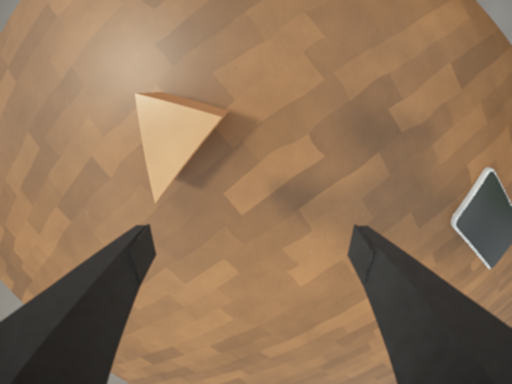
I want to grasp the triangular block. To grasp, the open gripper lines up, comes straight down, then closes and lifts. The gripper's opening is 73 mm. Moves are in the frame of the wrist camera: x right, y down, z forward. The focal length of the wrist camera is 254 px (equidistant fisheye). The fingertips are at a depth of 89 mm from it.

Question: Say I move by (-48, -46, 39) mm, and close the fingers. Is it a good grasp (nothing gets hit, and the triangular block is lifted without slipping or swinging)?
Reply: No
